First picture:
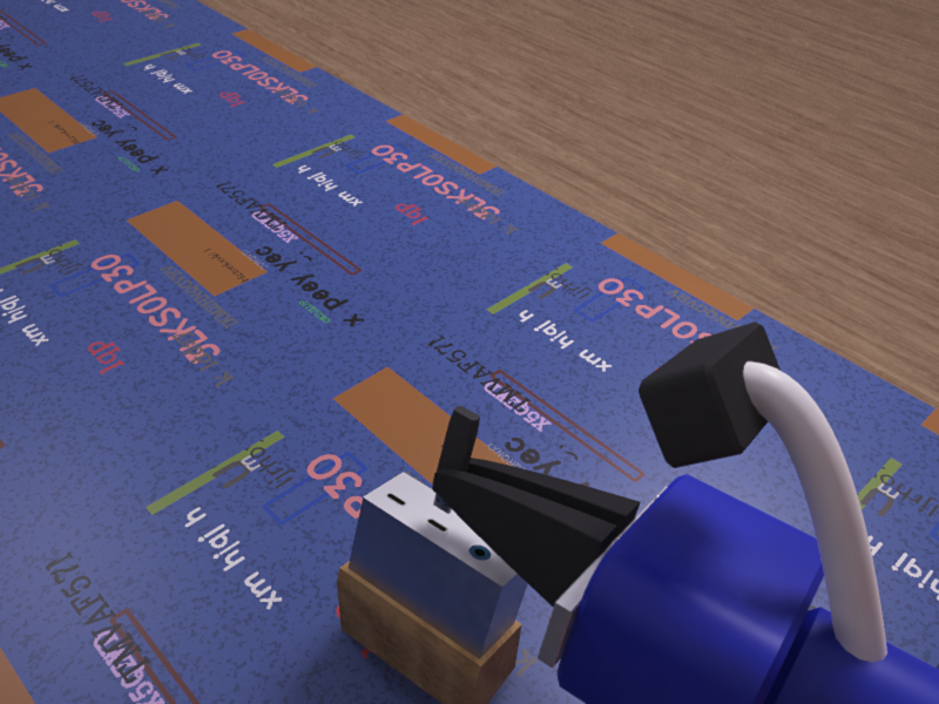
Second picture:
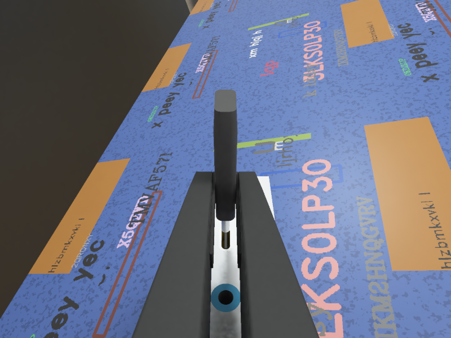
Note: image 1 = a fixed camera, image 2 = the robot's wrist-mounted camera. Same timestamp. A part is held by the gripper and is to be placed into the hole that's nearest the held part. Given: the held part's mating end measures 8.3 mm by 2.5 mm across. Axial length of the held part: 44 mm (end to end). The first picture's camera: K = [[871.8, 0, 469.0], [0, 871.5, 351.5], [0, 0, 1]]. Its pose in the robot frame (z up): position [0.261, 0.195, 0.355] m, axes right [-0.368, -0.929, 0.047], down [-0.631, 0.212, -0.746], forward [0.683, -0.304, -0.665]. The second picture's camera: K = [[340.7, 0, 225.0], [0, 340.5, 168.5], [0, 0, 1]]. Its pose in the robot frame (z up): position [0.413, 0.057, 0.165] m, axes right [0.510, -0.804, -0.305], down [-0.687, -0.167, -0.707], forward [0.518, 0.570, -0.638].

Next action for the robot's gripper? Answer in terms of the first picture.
It's lined up and straight, so guide it straight in.
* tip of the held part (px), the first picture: (441, 508)
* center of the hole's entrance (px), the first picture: (437, 525)
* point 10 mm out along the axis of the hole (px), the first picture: (442, 505)
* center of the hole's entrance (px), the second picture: (225, 238)
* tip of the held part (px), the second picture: (225, 222)
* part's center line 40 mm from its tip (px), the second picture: (225, 115)
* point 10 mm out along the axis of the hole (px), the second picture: (225, 219)
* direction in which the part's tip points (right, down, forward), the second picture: [0.00, 0.74, 0.67]
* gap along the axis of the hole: 8.6 mm
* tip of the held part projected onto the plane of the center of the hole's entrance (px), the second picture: (225, 238)
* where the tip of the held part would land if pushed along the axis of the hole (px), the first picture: (437, 525)
